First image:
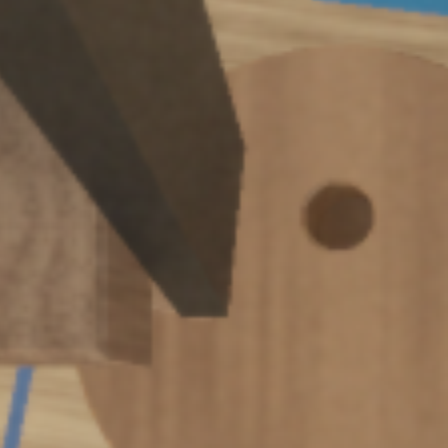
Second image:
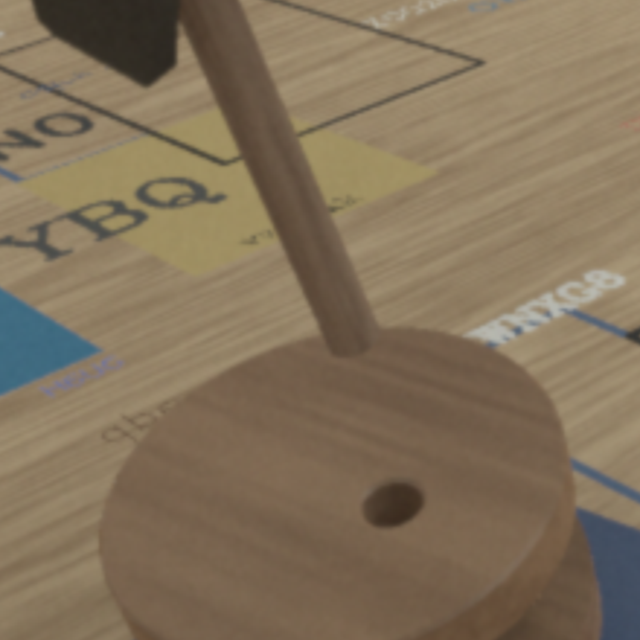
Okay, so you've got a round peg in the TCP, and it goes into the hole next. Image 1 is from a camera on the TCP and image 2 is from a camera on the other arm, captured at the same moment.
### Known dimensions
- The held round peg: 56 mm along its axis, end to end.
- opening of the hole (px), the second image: (391, 502)
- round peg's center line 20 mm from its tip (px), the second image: (280, 170)
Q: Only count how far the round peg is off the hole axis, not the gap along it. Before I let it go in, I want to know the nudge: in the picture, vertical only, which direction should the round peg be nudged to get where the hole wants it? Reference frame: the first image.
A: Up
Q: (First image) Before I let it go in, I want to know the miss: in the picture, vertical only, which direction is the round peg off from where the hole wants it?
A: Down
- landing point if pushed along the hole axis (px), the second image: (379, 420)
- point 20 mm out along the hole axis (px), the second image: (340, 341)
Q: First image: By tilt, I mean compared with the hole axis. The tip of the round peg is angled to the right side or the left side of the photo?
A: It is angled to the left side.
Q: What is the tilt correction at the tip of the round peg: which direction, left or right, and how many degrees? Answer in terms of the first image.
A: Right, 2.6°
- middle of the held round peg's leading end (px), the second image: (354, 339)
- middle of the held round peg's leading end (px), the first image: (199, 288)
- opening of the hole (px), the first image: (338, 215)
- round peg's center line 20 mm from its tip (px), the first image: (129, 263)
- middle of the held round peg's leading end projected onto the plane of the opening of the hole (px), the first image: (235, 309)
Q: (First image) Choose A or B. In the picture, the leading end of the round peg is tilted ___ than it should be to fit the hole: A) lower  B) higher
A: B
